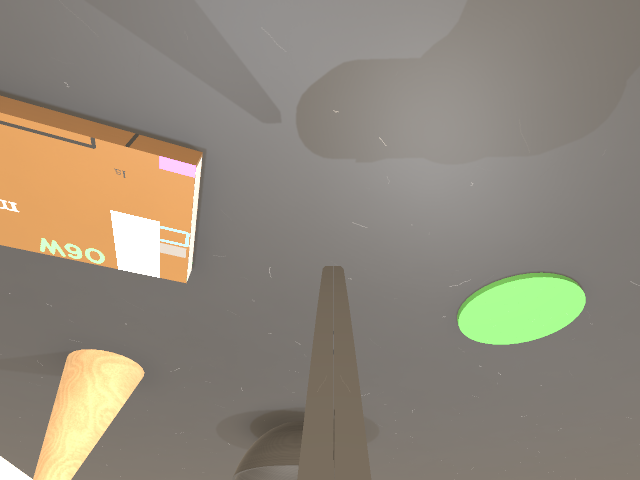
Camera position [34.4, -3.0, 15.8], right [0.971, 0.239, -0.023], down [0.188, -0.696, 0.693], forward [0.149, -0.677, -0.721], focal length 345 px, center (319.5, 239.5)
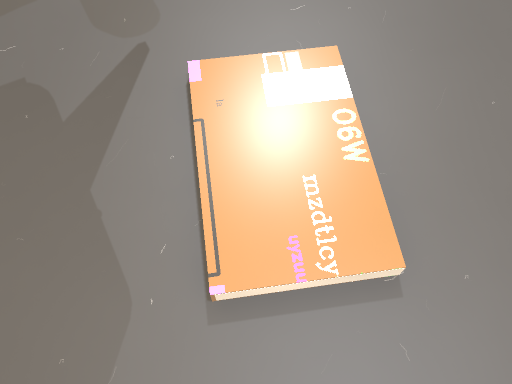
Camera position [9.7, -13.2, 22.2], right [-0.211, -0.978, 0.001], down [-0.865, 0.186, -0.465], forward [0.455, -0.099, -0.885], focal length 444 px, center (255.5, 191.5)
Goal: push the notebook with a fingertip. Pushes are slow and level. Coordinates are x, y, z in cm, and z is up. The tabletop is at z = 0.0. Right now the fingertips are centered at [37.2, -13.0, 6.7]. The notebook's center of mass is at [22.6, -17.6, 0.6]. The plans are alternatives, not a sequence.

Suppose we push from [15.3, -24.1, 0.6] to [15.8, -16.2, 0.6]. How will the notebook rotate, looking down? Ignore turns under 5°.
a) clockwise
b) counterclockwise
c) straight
a

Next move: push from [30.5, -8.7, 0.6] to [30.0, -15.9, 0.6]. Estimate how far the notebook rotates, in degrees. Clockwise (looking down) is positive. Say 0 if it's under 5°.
13

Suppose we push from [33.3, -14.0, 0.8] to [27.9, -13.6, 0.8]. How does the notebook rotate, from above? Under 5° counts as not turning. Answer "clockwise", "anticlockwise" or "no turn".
anticlockwise

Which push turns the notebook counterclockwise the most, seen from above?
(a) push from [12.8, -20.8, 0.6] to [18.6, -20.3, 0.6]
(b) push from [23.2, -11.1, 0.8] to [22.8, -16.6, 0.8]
(a)

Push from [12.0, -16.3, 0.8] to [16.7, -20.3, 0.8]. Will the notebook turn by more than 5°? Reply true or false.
true

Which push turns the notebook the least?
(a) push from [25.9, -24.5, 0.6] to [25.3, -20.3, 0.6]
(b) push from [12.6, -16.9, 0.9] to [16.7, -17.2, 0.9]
(b)

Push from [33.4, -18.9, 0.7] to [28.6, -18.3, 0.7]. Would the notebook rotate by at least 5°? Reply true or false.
false

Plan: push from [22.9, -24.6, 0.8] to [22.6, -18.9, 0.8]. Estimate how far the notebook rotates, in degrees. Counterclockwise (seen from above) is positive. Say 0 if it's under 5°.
0

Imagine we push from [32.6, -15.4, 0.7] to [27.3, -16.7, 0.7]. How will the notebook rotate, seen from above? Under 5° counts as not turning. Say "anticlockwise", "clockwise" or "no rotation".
no rotation

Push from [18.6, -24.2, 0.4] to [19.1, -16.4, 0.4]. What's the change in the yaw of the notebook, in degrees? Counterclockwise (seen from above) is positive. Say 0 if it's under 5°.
-29

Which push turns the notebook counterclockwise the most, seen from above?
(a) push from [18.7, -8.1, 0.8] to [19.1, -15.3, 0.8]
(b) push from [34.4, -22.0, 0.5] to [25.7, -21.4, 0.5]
(a)

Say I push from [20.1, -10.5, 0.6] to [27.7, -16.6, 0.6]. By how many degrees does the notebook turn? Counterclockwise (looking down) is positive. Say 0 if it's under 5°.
-21

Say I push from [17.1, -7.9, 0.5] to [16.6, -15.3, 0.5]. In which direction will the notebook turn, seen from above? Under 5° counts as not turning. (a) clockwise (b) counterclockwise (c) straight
b

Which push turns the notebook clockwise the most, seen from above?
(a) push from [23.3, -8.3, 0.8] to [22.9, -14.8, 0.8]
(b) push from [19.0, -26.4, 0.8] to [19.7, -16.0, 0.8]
(b)
